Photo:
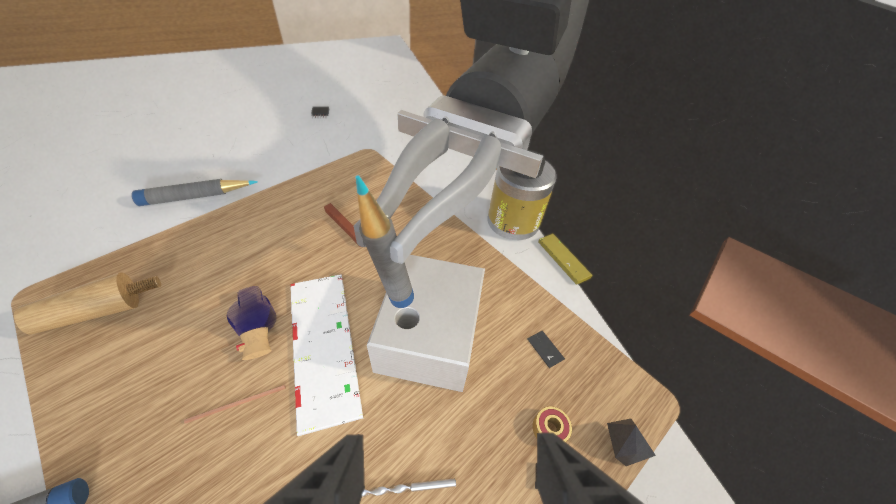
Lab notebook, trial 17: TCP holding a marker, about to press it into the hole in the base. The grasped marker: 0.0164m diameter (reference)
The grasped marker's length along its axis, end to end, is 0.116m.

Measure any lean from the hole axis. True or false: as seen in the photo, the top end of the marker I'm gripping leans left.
True
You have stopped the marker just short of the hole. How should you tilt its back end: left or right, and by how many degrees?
Right, 7°
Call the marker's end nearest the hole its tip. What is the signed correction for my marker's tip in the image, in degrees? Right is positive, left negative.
-7°
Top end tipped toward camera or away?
toward
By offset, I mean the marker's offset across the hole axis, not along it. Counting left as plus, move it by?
-2.6 mm
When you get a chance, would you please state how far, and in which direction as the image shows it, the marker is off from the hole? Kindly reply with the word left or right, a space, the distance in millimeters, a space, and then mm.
left 2.6 mm
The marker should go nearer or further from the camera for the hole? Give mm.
Nearer, 4.3 mm.
